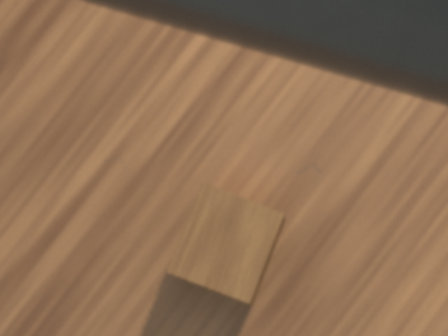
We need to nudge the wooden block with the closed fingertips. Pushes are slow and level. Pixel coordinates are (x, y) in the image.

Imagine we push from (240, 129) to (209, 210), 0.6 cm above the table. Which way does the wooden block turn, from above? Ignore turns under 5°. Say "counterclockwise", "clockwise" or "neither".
counterclockwise
